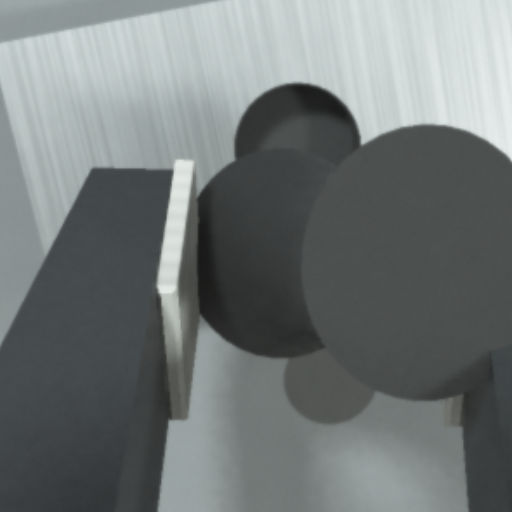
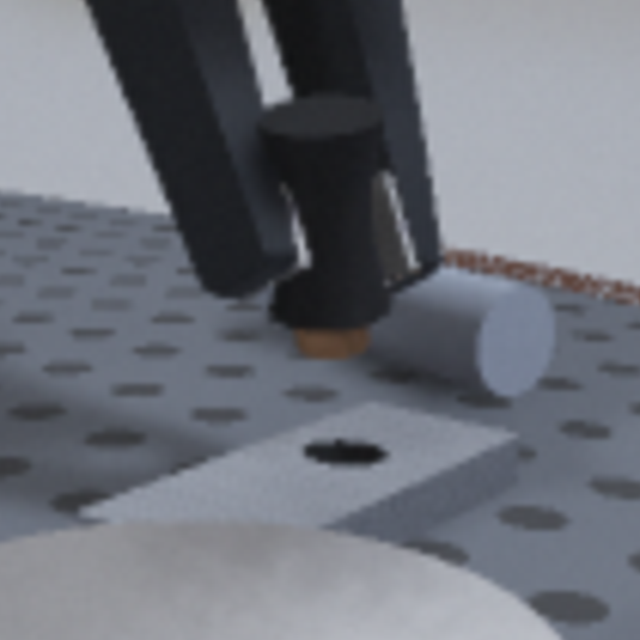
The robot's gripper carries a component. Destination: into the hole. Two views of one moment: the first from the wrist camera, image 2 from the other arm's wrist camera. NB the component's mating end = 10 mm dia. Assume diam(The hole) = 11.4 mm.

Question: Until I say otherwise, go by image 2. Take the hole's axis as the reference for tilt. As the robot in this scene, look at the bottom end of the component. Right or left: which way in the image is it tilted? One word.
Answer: right
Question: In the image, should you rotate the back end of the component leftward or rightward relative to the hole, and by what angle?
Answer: Rightward, 4°
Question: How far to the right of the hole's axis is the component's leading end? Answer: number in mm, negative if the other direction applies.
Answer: -2
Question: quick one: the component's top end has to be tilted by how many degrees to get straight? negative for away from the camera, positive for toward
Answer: -15°
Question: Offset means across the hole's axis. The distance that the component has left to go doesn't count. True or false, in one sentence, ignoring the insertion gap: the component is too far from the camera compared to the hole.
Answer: True, it is too far from the camera.
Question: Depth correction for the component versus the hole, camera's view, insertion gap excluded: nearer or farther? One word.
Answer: nearer
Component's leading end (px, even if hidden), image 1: [260, 253]
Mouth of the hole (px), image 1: [298, 148]
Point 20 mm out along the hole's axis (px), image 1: [325, 171]
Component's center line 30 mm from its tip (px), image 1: [416, 263]
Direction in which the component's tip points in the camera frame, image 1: [-0.37, -0.14, 0.92]
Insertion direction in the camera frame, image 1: [-0.14, -0.29, 0.95]
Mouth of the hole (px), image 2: [345, 452]
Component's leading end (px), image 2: [332, 342]
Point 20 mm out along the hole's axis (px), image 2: [350, 301]
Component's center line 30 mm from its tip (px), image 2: [320, 129]
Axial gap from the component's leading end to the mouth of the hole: 13 mm
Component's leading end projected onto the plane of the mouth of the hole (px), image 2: [329, 434]
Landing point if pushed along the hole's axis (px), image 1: [250, 230]
